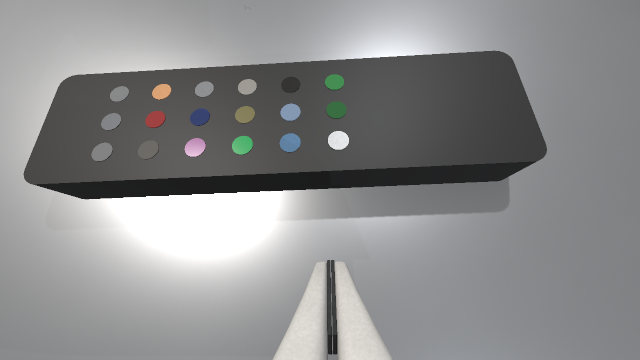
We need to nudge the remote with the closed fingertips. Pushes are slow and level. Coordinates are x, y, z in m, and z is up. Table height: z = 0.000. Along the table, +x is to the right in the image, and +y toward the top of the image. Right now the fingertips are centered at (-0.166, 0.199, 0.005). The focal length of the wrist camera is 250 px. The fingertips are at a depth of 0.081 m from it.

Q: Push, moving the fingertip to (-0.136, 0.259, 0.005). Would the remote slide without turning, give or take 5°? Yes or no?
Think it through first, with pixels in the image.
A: The push goes from (330, 268) to (402, 110).
In the image, it goes mostly up.
The center of mass is at (283, 127). Projected to the push's height, it's at (285, 132).
The push's line passes right of the center of mass.
Pushing up, right of the center of mass, turns it counterclockwise.
Answer: No
